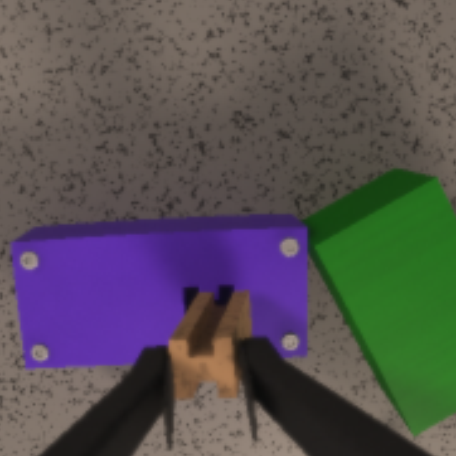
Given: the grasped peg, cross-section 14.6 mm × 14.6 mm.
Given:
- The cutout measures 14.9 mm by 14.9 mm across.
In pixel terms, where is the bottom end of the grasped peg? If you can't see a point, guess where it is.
(226, 315)
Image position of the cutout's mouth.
(209, 311)
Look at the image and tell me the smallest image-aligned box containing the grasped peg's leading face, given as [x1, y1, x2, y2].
[199, 290, 252, 339]
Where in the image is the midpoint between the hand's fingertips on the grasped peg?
(206, 359)
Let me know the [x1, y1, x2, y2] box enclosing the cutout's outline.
[183, 286, 235, 335]
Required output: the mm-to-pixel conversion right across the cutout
3.4
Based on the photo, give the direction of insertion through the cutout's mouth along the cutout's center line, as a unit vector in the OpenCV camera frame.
[-0.02, -0.32, 0.95]
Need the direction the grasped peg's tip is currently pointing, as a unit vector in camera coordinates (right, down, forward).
[0.15, -0.33, 0.93]
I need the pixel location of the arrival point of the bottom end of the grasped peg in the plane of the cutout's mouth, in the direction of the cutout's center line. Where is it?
(225, 311)
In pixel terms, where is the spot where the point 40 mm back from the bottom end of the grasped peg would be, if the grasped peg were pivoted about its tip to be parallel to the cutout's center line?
(234, 362)
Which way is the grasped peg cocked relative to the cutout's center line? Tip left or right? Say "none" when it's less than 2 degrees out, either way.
Right
